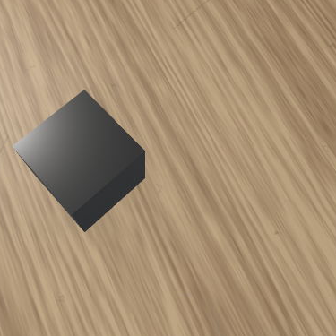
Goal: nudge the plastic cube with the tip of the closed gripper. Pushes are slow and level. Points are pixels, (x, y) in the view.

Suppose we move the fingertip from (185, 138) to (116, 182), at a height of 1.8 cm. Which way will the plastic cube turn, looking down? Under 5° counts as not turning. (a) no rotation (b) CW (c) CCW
b
